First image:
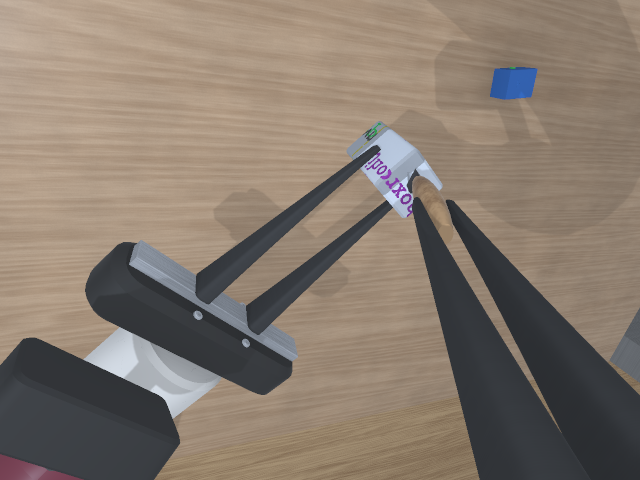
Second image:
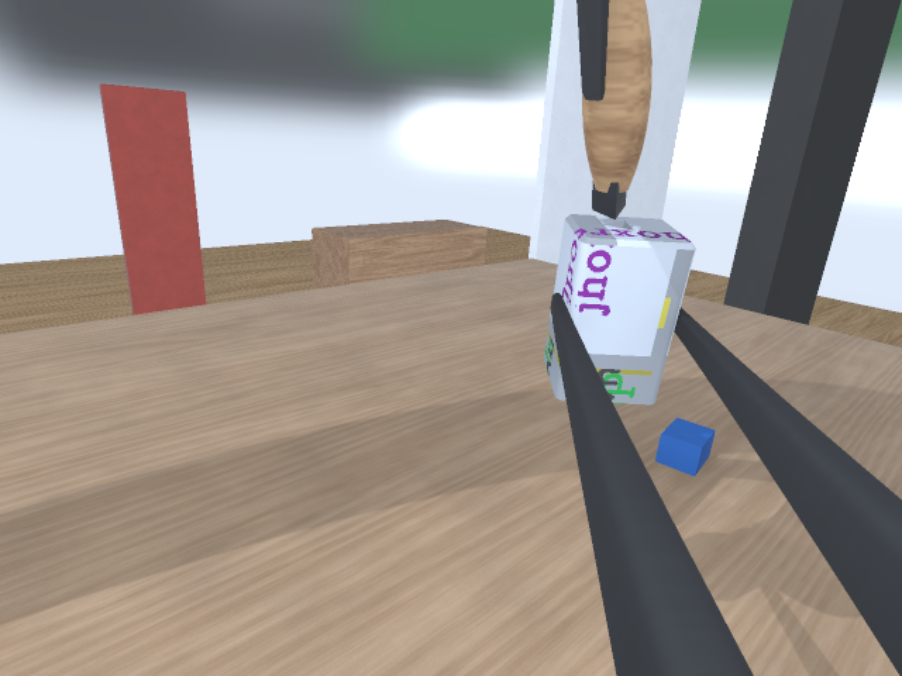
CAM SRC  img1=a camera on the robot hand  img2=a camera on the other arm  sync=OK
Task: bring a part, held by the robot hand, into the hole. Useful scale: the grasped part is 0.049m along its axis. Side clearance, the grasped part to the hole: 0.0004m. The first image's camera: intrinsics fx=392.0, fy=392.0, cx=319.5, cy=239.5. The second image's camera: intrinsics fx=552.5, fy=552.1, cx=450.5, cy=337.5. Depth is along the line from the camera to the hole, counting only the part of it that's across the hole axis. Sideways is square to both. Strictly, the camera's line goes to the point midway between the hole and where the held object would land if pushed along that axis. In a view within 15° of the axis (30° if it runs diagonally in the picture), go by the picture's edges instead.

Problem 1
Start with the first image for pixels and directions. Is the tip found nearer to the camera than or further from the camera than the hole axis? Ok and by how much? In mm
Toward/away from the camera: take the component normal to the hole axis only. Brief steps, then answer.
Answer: The first image: tip at [415, 178], hole at [413, 180]
The second image: tip at [610, 212], hole at [619, 224]
Let g be the gap along the axis, d the offset away from the first image's camera, and s the offset downward in the first image
s ≈ -1.1 mm
In the first image it looks -0.2 mm out along the axis: 0.59 g + 0.8 d = -0.2
In the second image it looks 2.8 mm out along the axis: 0.97 g + 0.1 d - 0.21 s = 2.8
Solving: g = 2.9 mm, d = -2.4 mm
So: Nearer, 2.4 mm
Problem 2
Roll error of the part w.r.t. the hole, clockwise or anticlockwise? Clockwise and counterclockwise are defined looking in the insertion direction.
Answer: Clockwise
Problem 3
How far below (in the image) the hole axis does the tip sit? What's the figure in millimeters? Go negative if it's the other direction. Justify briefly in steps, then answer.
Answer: Tip at [415, 178], hole at [413, 180]
Gap along the axis ≈ 2.9 mm
Pushed straight in, it lands at [412, 176]
Its miss has a component of 2.6 px toward the top of the picture
Scale that way ≈ 2.3 px/mm
Offset = 2.6 / 2.3 = 1.1 mm
So: -1.1
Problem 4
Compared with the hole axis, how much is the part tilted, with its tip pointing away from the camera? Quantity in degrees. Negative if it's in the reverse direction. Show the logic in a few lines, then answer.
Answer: If it were straight, the part would be seen about 36° from end-on
It's seen about 25° from end-on
Its rear end leans 36 - 25 = 11° nearer to the camera, so its tip points further from the camera
So: +11
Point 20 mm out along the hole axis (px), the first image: [435, 200]
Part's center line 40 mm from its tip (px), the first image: [438, 220]
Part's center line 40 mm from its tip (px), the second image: [618, 35]
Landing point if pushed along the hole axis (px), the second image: [608, 223]
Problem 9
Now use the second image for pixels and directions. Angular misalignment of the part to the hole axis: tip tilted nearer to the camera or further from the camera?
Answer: Further
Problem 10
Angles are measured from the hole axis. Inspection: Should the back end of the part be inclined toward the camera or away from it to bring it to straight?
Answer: The back end should be inclined 12° away from the camera.
